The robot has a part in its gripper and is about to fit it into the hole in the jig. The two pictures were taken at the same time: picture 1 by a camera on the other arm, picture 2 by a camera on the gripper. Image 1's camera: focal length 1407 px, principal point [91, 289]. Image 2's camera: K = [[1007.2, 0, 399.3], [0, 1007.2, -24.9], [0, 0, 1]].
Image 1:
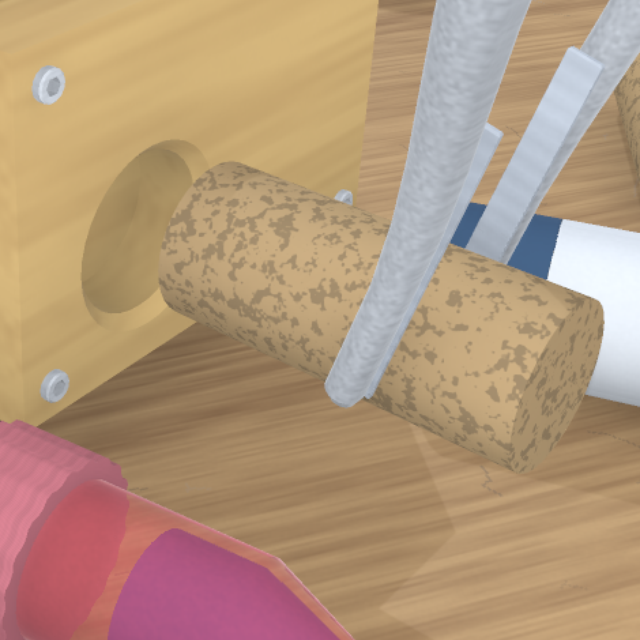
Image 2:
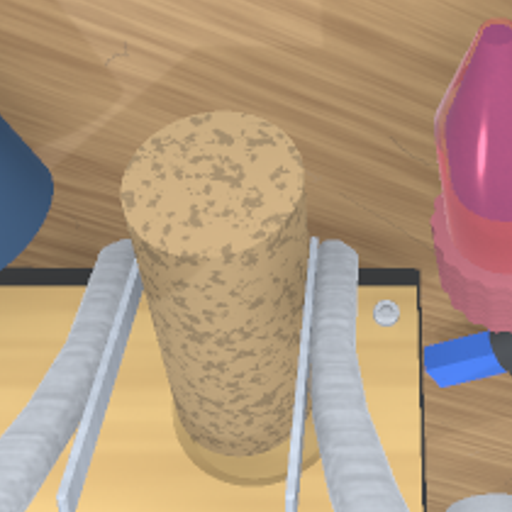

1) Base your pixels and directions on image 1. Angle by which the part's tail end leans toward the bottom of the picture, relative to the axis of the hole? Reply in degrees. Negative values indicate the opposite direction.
0
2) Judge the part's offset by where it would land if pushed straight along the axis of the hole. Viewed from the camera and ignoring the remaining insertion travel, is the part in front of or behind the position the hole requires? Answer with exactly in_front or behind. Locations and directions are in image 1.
in_front
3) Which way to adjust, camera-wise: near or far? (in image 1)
Far.
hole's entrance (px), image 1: [150, 237]
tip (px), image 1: [210, 238]
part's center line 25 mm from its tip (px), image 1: [366, 305]
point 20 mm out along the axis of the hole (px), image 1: [265, 287]
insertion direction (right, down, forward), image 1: [-0.74, -0.36, 0.57]
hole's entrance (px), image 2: [261, 395]
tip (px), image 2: [246, 384]
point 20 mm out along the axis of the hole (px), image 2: [251, 331]
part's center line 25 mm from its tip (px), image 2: [232, 296]
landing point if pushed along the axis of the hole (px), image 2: [251, 413]
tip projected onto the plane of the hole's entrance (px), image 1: [156, 215]
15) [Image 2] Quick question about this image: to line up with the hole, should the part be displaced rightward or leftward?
It should be displaced rightward.
